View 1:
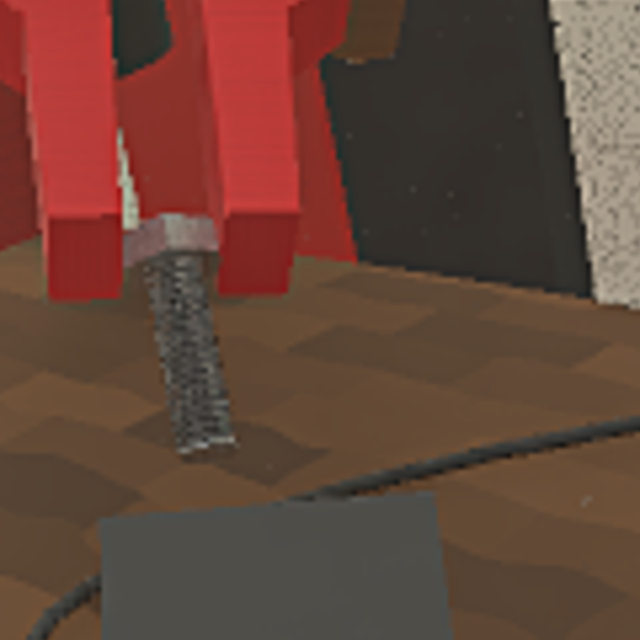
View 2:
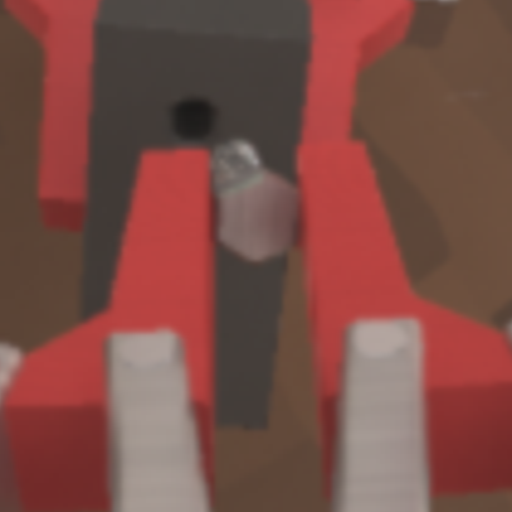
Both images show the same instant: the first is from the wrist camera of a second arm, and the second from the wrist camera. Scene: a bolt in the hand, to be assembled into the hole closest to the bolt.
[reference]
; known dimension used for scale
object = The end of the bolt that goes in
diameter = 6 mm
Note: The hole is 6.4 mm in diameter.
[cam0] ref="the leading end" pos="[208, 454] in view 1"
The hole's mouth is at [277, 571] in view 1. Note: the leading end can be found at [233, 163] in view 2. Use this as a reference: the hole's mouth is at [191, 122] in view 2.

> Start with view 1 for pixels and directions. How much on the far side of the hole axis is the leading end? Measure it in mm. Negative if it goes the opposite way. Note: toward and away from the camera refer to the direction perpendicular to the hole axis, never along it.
-1
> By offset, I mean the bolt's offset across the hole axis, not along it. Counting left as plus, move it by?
-6 mm
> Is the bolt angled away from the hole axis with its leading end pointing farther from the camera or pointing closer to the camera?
Farther
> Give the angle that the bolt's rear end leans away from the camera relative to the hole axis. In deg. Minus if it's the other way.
-13
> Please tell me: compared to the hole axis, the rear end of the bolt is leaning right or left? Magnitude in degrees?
7° left
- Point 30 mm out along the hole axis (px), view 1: [255, 302]
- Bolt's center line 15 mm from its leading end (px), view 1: [181, 309]
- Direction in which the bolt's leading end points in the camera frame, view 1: [0.18, 0.94, -0.28]
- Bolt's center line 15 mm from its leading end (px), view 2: [249, 199]
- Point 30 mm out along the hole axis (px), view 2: [181, 241]
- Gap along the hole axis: 12 mm
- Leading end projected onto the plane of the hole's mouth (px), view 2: [235, 119]
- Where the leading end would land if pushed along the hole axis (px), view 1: [215, 571]
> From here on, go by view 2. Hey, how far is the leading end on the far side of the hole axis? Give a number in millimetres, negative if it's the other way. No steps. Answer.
-1
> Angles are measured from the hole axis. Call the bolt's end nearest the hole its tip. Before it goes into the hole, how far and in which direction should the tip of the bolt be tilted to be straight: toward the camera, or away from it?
13° toward the camera
